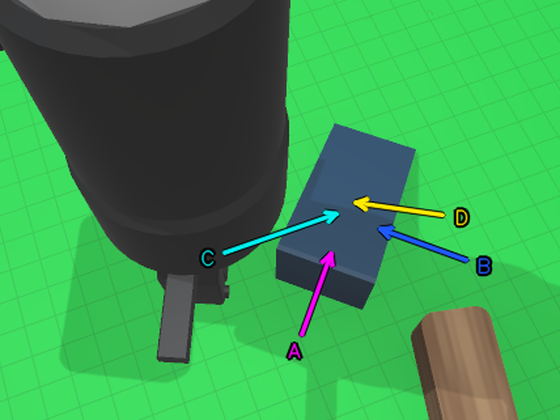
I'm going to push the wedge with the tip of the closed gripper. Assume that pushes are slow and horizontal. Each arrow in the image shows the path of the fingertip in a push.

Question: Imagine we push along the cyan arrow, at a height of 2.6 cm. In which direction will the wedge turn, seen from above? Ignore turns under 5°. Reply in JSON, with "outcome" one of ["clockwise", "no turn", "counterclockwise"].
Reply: {"outcome": "counterclockwise"}
